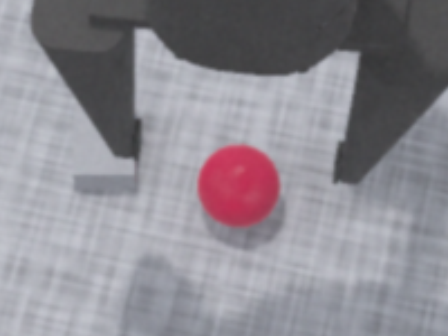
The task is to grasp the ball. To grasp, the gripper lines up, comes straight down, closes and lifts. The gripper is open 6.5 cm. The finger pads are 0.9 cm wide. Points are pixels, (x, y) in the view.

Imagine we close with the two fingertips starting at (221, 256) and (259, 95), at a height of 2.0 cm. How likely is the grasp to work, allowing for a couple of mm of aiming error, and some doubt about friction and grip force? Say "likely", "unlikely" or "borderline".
borderline
